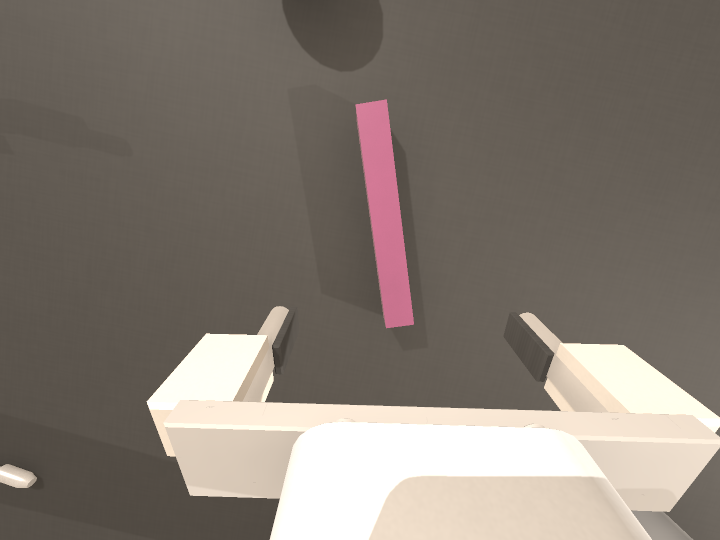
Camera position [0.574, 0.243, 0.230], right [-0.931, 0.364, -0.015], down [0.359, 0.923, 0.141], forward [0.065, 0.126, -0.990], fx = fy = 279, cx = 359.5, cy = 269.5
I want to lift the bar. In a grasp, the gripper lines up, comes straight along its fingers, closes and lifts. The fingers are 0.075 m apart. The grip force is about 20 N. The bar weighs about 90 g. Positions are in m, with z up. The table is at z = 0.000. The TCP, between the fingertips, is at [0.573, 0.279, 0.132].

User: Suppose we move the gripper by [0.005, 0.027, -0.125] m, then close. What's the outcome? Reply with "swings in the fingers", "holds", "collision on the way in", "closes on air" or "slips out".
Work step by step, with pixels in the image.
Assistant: Open fingertips: [341, 303] and [432, 305]
Their height above the table: 0.007 m
Way in: clear.
The fingers overlap it by 0.026 m from their tips.
Width at the pads: 0.021 m
Once gripped, the pads press on it about 5° from head-on.
Weight: about 90 g
Center of mass: [384, 221]
The pads can hold that.
Answer: holds
